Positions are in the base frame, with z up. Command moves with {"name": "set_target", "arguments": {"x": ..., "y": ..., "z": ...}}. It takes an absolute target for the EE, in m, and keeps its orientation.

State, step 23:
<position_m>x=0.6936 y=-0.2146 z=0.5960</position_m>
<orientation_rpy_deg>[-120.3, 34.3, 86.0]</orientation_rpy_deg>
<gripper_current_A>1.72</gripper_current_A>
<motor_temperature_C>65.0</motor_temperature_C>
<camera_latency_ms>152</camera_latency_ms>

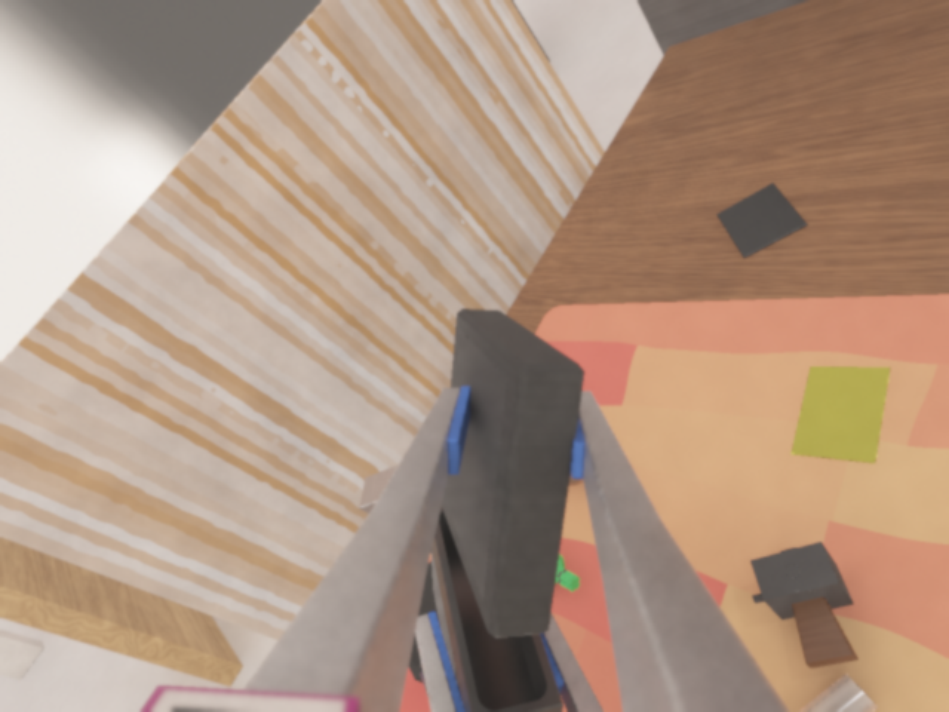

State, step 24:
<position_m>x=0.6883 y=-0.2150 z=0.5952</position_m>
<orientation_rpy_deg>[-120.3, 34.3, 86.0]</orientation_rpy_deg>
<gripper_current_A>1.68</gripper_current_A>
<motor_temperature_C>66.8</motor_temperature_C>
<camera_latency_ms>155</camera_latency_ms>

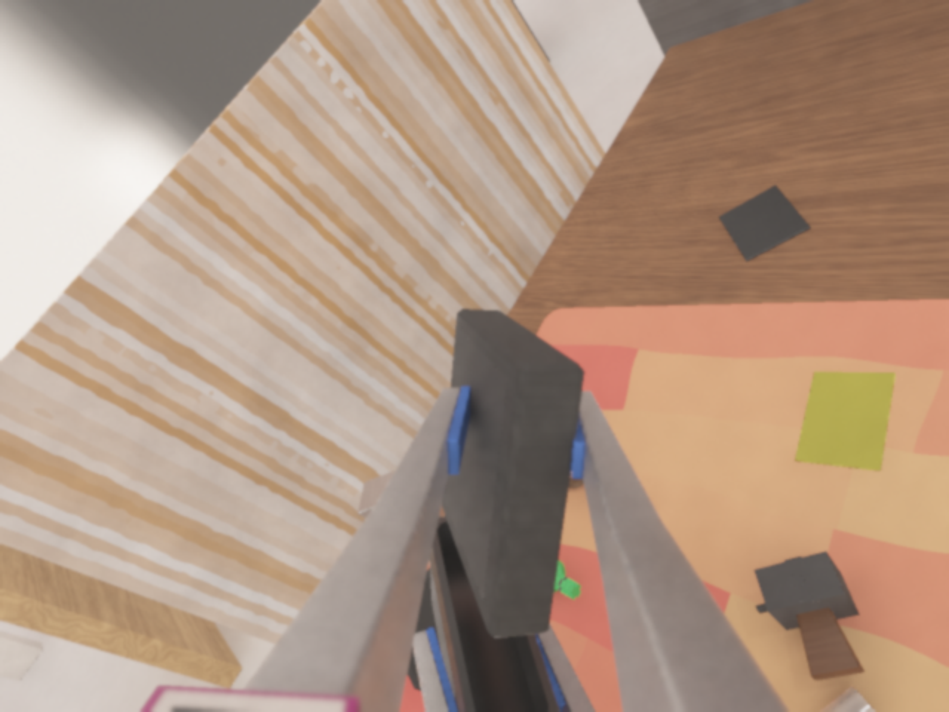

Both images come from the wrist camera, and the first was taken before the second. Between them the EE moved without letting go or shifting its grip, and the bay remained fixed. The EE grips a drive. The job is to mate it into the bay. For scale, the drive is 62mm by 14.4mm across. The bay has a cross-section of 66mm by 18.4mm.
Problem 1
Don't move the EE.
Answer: {"name": "set_target", "arguments": {"x": 0.6883, "y": -0.2150, "z": 0.5952}}
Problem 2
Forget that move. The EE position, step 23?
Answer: x=0.6936 y=-0.2146 z=0.5960
